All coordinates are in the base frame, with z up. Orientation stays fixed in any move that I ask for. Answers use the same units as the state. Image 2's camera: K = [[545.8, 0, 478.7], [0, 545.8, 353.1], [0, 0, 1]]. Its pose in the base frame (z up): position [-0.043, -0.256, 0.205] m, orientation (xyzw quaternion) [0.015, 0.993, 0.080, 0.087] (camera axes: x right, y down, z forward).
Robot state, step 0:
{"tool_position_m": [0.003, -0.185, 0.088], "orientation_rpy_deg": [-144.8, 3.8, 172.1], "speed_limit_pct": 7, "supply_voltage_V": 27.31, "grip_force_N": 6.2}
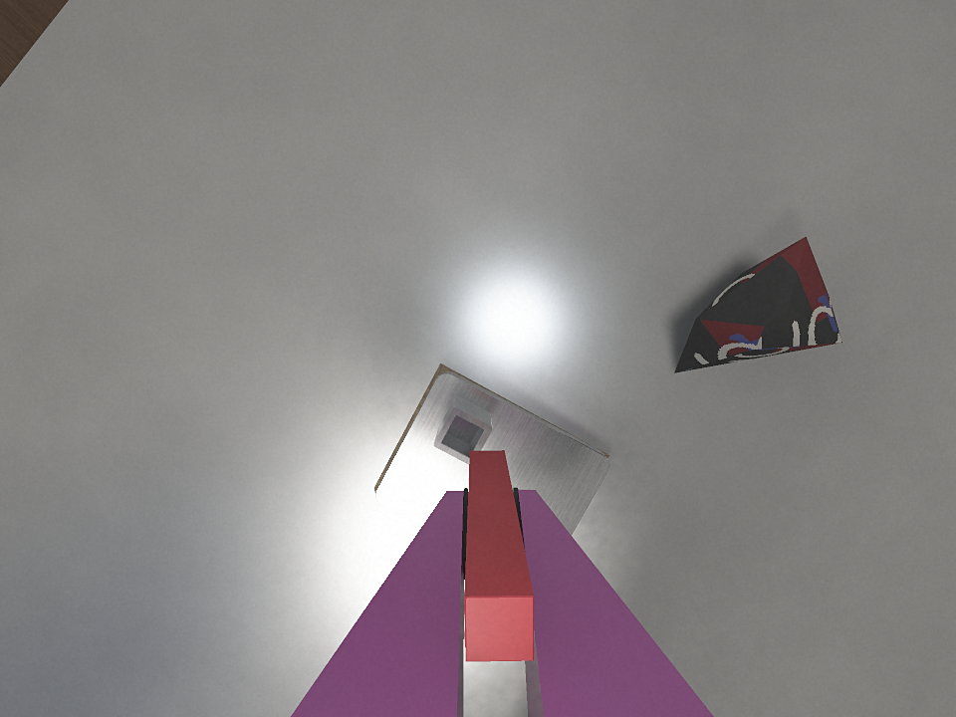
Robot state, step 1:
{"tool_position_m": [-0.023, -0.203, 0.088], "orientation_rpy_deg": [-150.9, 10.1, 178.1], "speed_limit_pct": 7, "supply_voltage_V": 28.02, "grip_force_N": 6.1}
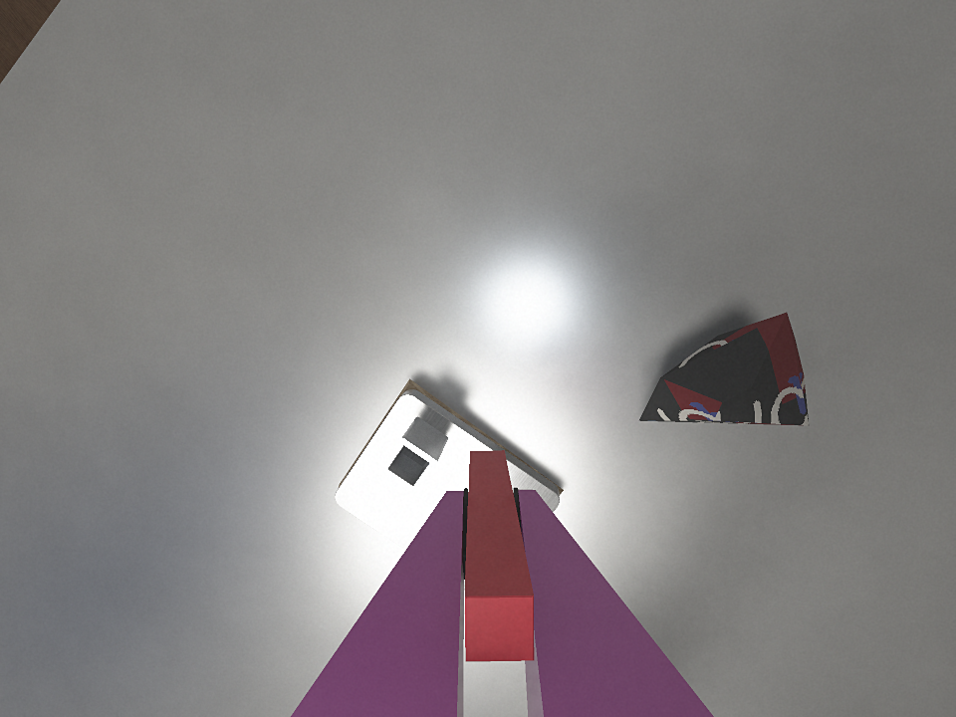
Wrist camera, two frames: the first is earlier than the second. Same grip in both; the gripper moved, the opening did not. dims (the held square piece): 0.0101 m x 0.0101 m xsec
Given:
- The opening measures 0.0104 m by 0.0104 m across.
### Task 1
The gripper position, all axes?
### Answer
[-0.023, -0.203, 0.088]
